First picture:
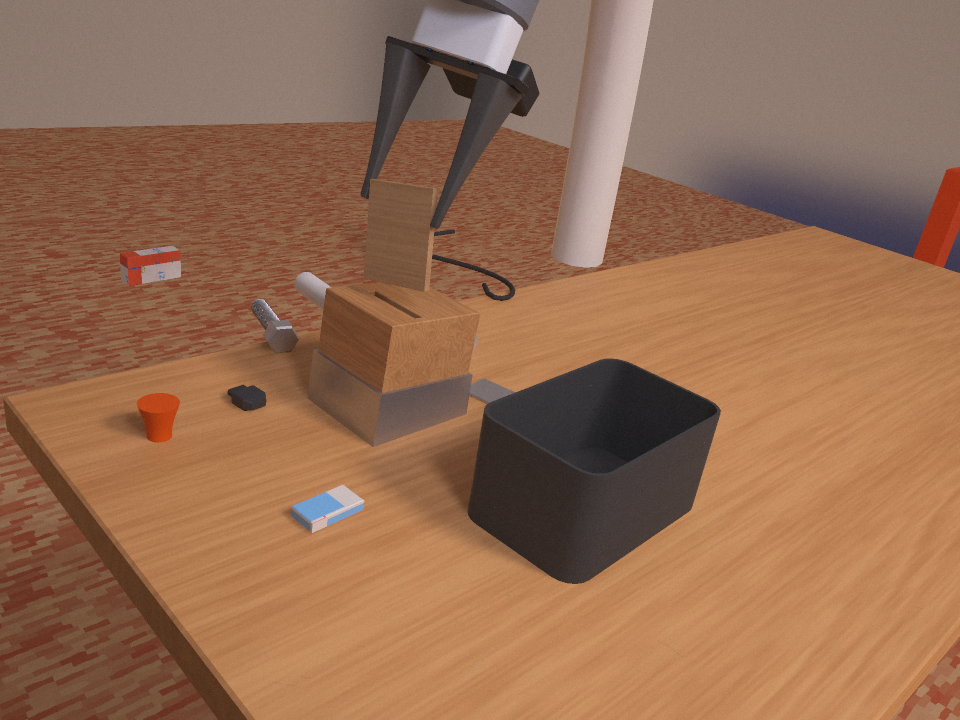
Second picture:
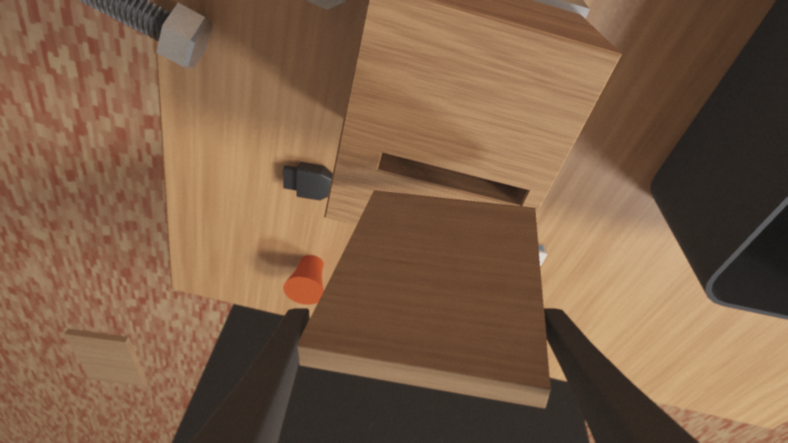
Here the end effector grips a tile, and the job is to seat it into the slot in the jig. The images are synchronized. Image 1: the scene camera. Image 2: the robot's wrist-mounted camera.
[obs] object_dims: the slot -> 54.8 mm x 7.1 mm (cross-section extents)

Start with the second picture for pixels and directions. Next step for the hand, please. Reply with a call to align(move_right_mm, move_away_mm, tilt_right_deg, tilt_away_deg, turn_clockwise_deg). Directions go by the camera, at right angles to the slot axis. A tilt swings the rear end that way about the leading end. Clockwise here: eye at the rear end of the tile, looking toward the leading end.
align(1.0, -1.0, 7, 4, 14)
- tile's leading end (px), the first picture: [395, 284]
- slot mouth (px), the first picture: [394, 303]
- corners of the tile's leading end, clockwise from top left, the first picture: [363, 278], [368, 277], [429, 290], [424, 291]
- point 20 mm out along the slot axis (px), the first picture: [398, 278]
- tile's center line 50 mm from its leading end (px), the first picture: [401, 215]
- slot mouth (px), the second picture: [453, 180]
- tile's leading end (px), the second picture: [451, 206]
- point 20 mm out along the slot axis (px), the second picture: [455, 212]
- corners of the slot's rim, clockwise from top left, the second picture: [382, 153], [528, 190], [520, 206], [377, 170]
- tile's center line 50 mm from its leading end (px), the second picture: [431, 306]
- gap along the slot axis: 15.1 mm
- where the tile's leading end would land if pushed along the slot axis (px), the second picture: [450, 183]
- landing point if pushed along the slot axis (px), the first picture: [392, 303]
